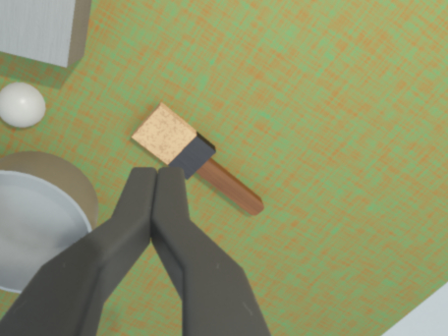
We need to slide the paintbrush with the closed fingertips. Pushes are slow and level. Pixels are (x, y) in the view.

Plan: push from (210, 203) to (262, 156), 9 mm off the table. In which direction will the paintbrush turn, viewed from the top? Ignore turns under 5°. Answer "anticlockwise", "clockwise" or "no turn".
anticlockwise
